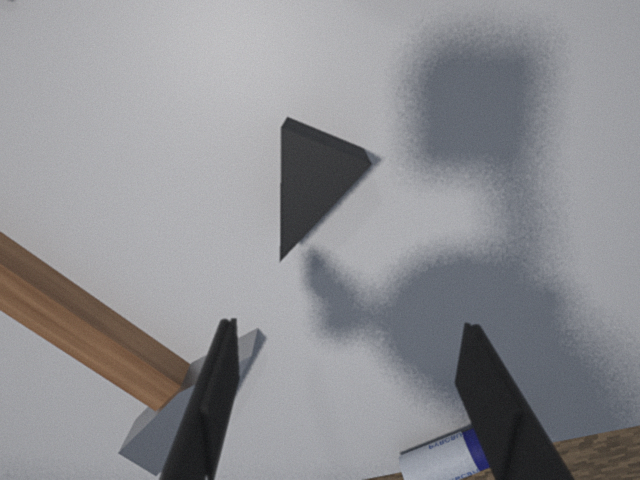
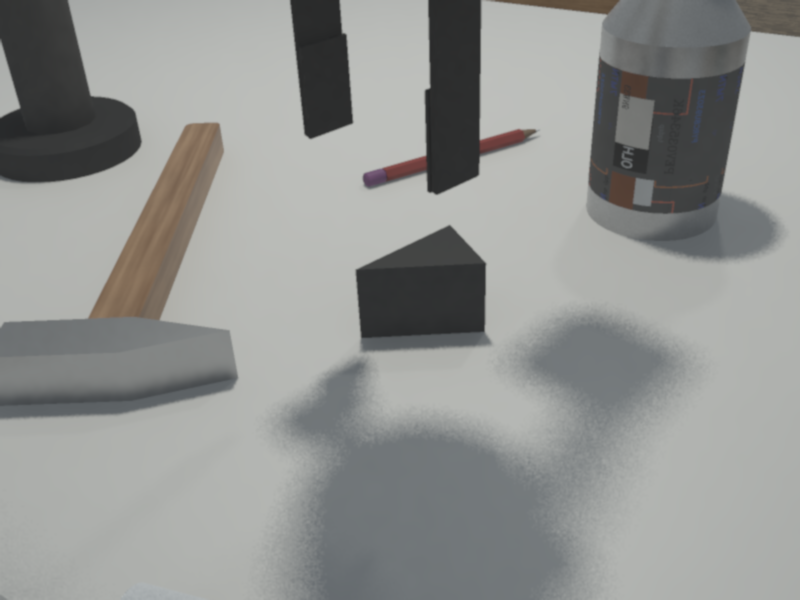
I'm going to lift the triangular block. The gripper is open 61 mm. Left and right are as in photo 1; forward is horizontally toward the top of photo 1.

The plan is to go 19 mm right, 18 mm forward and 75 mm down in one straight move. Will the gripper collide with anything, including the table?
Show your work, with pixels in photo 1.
Path of the gripper's tip: [349, 351] to [384, 206]
Height above the table: 91 mm to 16 mm
After 61 mm, a finger hits the triangular block at [298, 242].
Answer: Yes.
